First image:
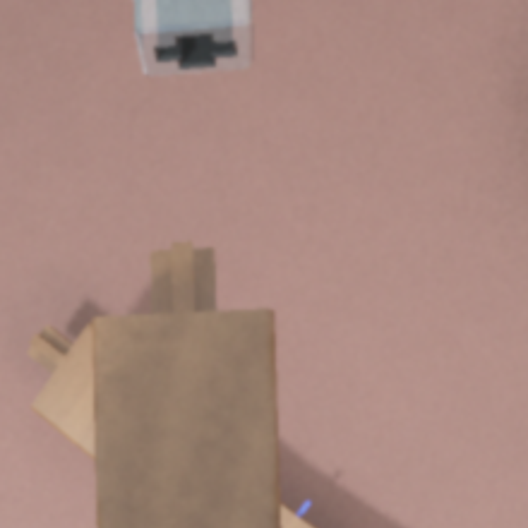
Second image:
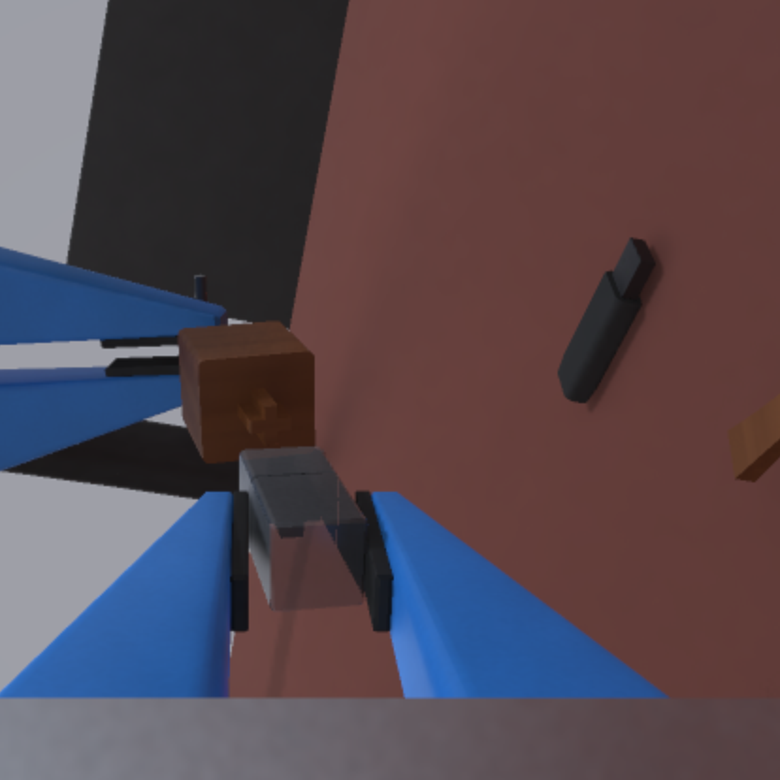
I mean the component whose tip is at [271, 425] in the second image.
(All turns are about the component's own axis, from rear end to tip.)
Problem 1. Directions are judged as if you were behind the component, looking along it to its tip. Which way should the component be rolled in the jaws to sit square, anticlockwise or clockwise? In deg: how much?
Clockwise, 4°
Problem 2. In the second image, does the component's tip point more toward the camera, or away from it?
Toward
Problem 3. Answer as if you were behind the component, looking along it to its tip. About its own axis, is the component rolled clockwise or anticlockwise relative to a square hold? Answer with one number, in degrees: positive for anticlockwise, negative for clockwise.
4
